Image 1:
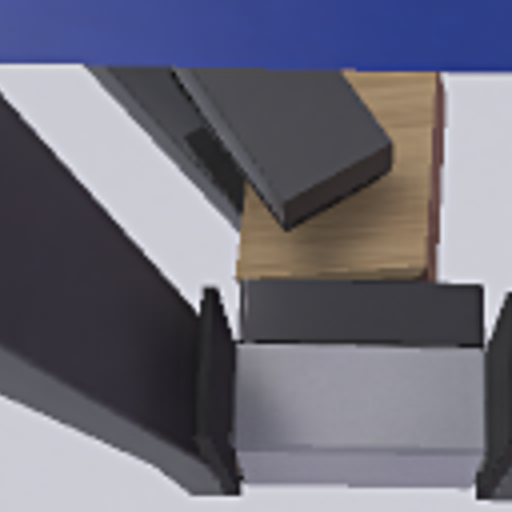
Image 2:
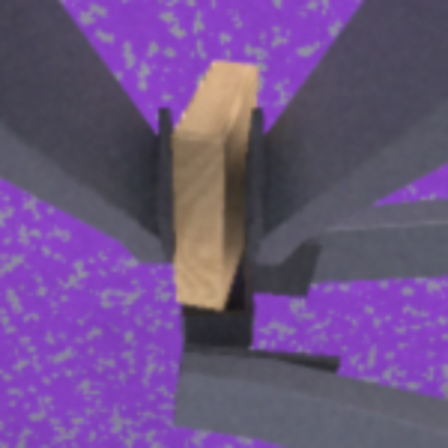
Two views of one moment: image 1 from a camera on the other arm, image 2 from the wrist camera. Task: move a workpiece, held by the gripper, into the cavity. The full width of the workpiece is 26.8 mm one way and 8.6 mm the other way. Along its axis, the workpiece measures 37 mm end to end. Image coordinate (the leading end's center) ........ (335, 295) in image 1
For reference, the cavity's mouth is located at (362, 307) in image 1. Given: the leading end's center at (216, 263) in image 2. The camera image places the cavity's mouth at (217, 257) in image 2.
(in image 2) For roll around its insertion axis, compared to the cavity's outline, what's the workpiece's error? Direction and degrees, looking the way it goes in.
Clockwise 14°

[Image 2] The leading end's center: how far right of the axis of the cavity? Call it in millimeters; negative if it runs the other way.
0

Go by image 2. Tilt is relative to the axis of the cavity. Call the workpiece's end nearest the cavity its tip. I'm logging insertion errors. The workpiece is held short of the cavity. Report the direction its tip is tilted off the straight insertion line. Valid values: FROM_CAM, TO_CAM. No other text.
TO_CAM

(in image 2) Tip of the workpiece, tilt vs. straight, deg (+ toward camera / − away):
3°

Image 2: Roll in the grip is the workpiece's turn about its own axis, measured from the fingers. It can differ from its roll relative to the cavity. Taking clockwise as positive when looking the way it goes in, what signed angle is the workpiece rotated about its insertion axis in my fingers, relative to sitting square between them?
14°

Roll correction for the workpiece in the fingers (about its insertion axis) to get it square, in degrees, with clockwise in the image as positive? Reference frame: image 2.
-14°

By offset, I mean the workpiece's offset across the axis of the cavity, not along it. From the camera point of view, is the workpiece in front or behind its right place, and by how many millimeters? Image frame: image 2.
In front, 4 mm

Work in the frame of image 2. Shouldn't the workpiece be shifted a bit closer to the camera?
No

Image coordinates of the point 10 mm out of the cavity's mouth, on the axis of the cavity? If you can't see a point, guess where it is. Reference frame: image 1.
(363, 244)

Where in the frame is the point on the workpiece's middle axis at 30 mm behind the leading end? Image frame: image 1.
(351, 118)

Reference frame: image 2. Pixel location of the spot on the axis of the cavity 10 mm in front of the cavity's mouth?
(218, 220)

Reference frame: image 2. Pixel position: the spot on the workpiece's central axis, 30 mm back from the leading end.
(217, 130)

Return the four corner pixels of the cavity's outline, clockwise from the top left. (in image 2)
(193, 212), (241, 212), (245, 309), (190, 309)

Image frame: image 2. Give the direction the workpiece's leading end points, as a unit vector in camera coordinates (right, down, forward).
[-0.02, 0.78, 0.63]

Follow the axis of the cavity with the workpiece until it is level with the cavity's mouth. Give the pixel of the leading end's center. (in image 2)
(216, 270)

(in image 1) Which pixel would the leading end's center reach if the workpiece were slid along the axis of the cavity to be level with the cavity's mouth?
(334, 308)
